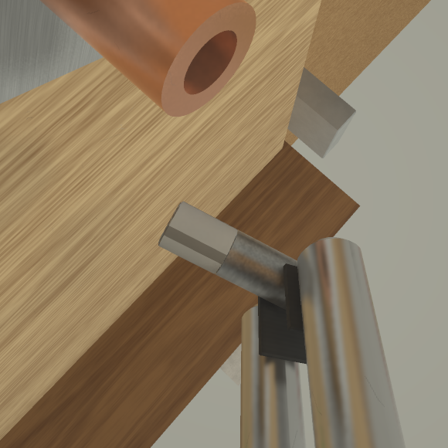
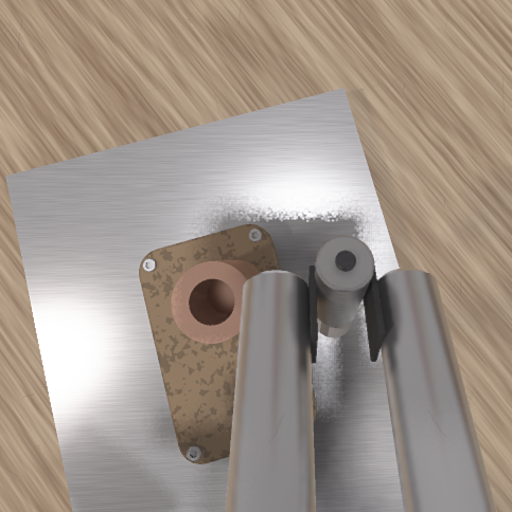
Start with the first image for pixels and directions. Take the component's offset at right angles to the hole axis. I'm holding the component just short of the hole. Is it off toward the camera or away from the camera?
It's off away from the camera.
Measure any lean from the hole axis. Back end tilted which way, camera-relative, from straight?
Away from the camera.
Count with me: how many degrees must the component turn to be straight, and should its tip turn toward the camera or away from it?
14.4 degrees, away from the camera.
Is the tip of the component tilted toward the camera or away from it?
toward
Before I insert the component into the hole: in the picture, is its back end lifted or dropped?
Lifted
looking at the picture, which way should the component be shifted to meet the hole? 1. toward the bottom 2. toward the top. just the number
2
